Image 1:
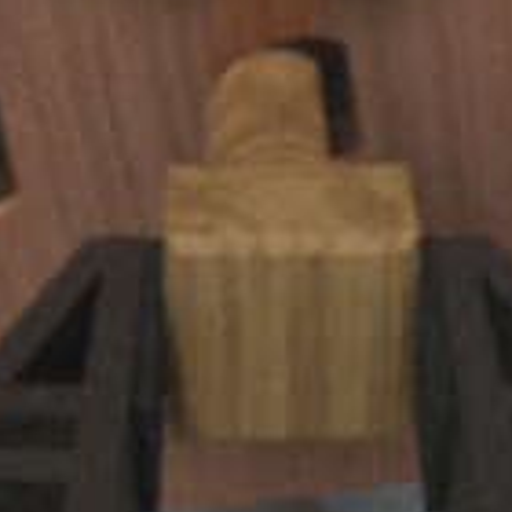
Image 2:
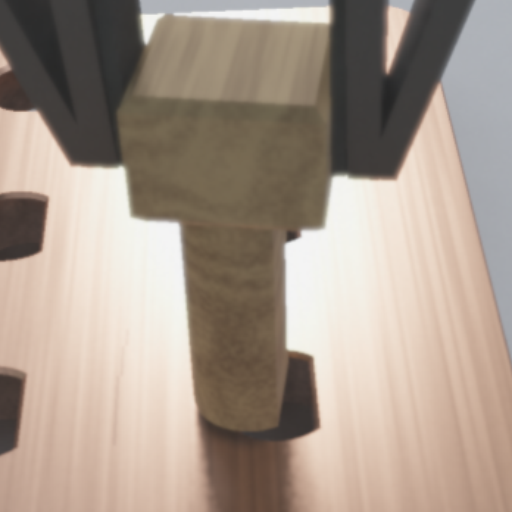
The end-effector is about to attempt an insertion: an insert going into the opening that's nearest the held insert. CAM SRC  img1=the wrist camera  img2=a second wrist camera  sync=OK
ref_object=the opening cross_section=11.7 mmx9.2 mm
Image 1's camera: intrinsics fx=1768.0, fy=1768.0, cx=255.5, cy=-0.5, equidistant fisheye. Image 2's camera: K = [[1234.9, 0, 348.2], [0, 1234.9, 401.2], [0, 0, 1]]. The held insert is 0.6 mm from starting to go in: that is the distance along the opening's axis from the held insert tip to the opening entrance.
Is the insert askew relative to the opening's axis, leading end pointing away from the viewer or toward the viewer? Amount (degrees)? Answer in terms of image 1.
4° away

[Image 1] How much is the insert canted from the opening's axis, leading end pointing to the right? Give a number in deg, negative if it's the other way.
-1

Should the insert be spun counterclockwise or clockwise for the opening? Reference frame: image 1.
Counterclockwise

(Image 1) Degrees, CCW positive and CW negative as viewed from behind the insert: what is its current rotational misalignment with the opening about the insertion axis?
-9°
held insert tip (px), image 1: (276, 114)
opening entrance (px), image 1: (308, 105)
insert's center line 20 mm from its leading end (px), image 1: (283, 231)
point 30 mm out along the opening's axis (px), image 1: (321, 319)
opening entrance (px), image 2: (278, 393)
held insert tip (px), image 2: (250, 391)
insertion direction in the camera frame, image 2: [0.00, 0.68, 0.73]
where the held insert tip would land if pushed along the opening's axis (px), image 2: (250, 395)
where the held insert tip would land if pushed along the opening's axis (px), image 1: (276, 111)
